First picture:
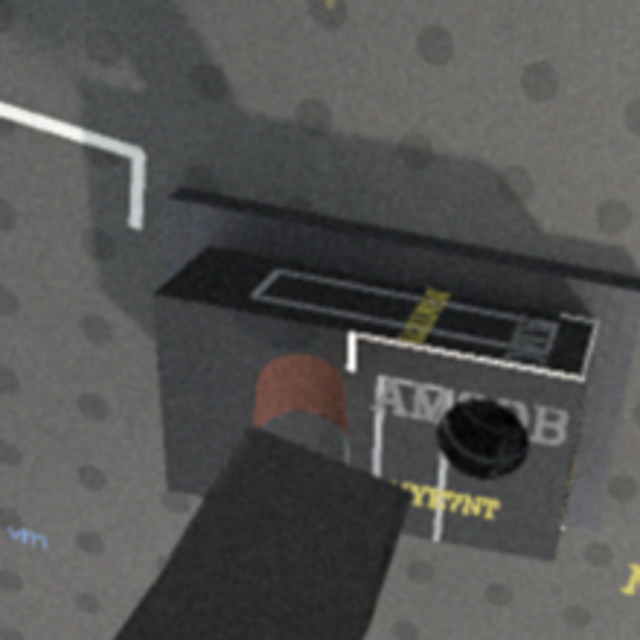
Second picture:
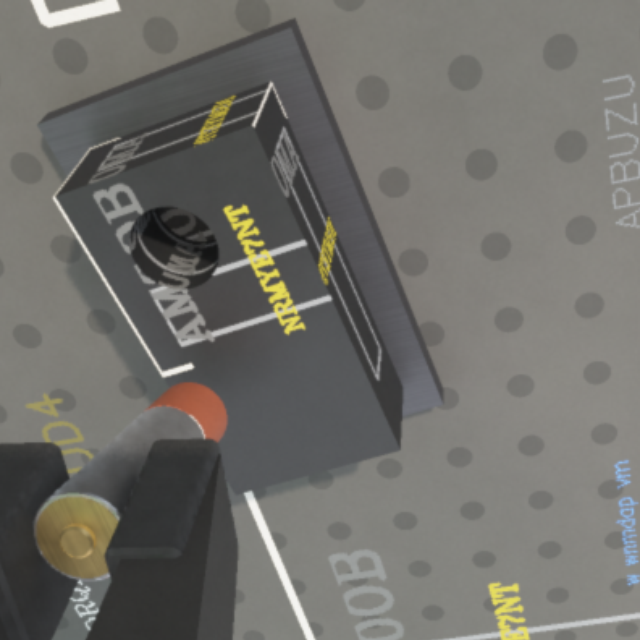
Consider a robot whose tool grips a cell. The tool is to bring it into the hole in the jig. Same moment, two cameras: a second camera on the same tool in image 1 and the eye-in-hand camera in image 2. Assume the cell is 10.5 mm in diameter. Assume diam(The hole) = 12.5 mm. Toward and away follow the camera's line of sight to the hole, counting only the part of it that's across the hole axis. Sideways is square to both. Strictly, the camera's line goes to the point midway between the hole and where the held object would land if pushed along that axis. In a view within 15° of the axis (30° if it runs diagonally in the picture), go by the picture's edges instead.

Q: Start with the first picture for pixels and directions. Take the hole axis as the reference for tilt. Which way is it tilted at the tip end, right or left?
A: left
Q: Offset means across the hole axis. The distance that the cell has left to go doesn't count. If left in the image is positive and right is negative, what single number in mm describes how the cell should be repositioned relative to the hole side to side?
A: -22.9 mm
